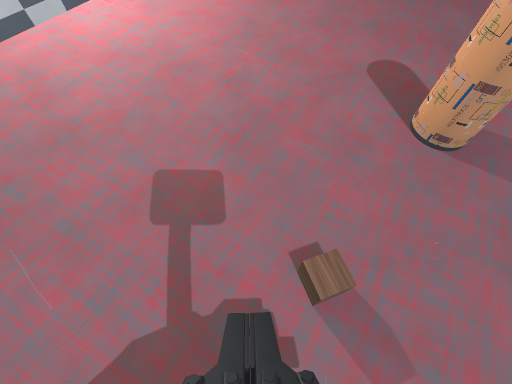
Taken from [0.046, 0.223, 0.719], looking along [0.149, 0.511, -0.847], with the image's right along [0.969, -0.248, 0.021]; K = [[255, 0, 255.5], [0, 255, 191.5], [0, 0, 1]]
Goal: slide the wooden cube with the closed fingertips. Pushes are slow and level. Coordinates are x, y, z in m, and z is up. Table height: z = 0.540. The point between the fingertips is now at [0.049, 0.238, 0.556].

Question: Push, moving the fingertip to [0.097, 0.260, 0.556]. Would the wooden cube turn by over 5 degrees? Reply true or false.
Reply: true
